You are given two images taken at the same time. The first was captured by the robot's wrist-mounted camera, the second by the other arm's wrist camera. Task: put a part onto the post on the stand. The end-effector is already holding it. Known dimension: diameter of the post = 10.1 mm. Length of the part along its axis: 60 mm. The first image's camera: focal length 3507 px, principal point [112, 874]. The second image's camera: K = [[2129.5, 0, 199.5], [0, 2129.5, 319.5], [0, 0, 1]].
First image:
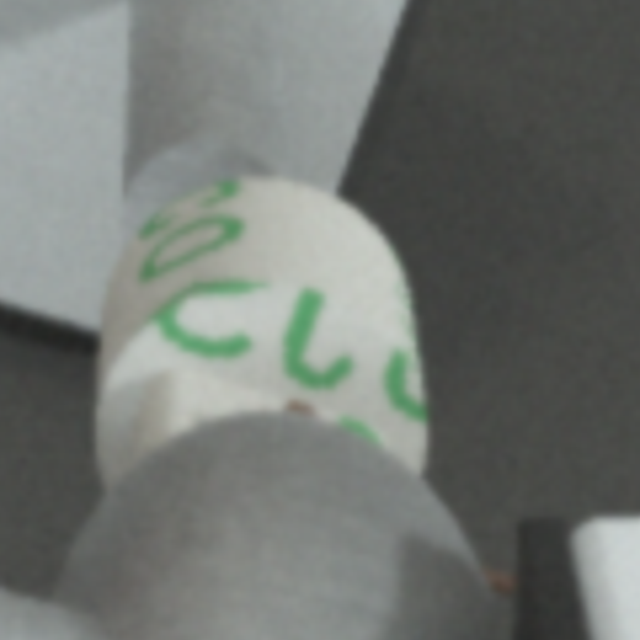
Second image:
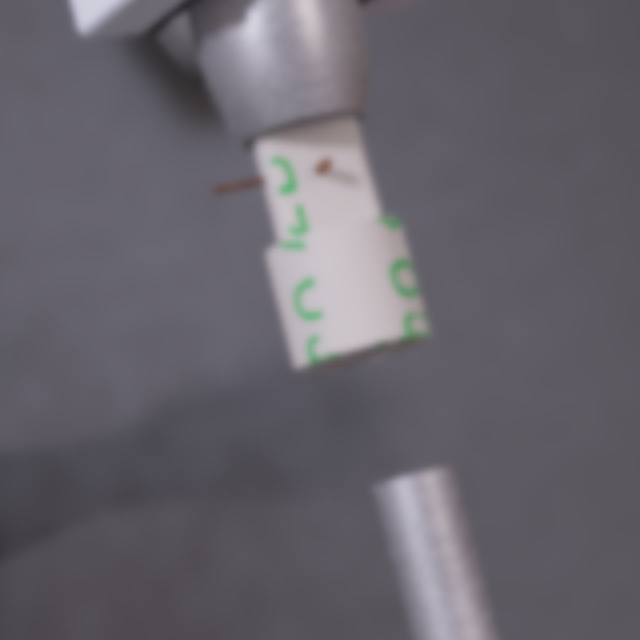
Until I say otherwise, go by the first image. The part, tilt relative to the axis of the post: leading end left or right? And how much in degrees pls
0 degrees
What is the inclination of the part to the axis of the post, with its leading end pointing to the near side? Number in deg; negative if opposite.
0
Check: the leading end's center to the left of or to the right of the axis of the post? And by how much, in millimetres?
2.7 mm right
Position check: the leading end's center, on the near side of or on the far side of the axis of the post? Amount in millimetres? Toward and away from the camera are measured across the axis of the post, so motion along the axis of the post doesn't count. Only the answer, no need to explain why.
0.1 mm to the near side
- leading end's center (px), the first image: [256, 324]
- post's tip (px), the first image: [205, 222]
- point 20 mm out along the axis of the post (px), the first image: [207, 356]
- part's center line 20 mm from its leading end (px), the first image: [262, 477]
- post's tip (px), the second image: [413, 476]
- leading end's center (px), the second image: [363, 355]
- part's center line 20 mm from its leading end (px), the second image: [322, 201]
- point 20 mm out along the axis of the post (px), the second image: [372, 321]
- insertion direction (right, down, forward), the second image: [0.24, 0.96, -0.14]
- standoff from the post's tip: 15.9 mm
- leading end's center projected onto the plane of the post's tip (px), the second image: [396, 480]
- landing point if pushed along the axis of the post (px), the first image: [251, 219]
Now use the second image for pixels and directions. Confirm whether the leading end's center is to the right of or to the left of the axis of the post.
left
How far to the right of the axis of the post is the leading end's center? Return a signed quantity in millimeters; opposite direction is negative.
-2.1
